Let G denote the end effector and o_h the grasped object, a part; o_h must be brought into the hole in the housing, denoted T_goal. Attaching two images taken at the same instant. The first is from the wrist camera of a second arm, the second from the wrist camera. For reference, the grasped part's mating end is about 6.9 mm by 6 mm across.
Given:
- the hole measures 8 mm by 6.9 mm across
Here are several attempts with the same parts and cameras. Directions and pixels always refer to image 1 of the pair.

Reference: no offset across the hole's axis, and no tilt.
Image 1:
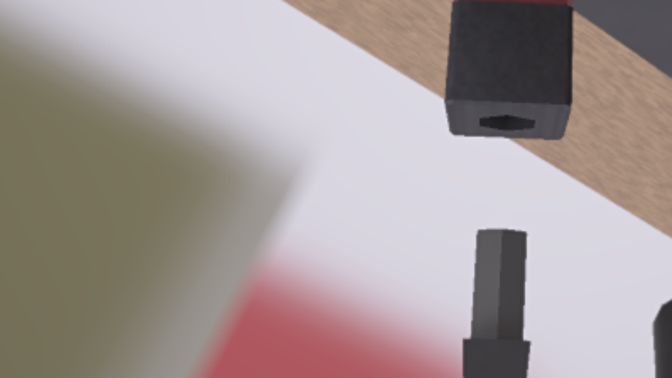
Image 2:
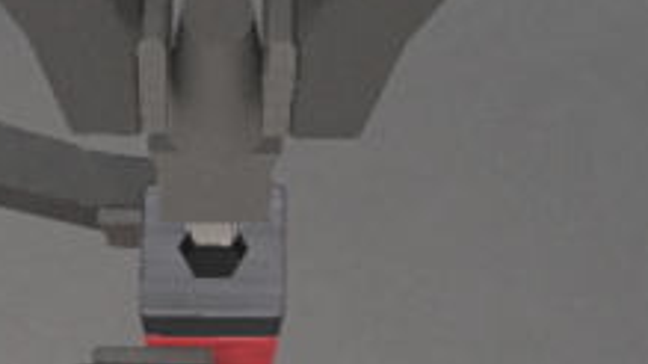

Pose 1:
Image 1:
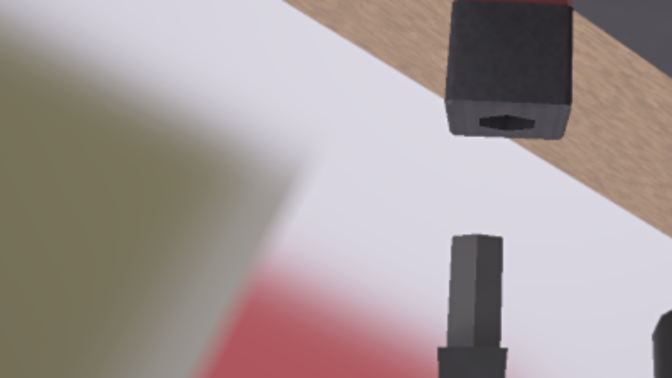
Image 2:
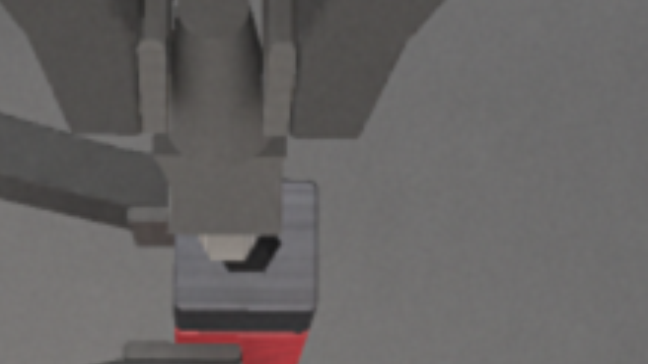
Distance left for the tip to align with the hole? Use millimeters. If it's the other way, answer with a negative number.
-2.8
